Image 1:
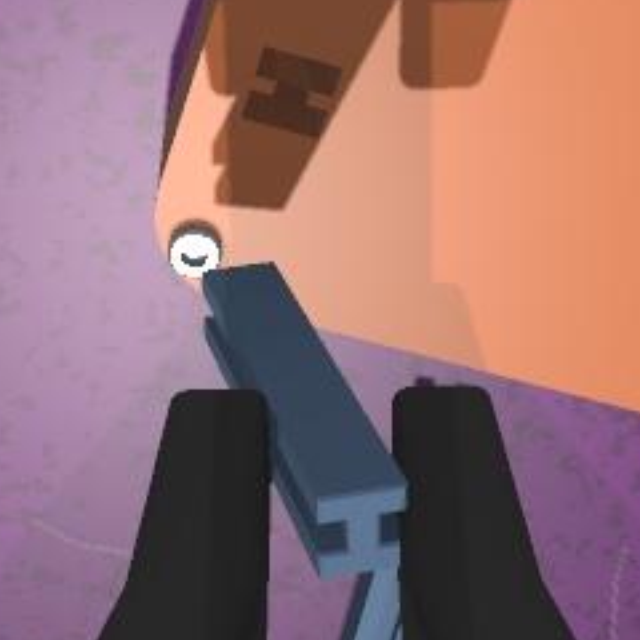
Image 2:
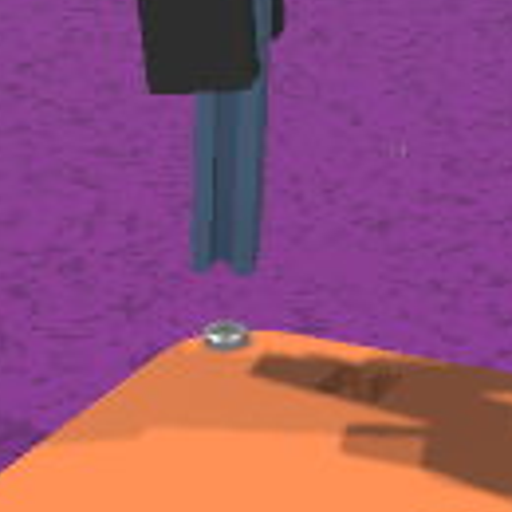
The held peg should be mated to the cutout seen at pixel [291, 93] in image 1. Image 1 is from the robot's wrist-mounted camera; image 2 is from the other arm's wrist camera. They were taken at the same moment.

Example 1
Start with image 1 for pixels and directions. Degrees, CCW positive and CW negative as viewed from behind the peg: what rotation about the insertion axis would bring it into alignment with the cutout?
-19°
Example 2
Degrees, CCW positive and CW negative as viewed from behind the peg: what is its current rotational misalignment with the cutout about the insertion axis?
19°
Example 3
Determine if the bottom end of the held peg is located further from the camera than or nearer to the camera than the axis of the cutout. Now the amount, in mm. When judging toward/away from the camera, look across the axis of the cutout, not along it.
16.3 mm further
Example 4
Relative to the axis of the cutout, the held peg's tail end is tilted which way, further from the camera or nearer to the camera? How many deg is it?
6 degrees nearer
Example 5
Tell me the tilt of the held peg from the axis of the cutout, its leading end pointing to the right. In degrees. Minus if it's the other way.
-13
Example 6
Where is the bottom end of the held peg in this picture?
[238, 298]
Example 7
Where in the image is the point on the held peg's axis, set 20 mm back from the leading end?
[287, 389]
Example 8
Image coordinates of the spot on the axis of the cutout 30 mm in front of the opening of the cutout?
[296, 235]
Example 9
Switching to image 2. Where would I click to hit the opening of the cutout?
[358, 383]
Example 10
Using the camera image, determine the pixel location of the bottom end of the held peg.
[226, 257]
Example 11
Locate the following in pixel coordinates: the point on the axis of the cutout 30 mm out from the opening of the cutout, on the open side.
[355, 136]
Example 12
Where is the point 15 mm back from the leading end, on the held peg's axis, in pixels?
[229, 149]
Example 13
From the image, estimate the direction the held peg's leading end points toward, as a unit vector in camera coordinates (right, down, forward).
[-0.01, 0.75, 0.66]
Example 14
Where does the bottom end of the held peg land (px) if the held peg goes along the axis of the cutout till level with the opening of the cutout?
[229, 358]
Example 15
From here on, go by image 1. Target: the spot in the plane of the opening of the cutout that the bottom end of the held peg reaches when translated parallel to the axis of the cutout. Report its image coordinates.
[239, 236]
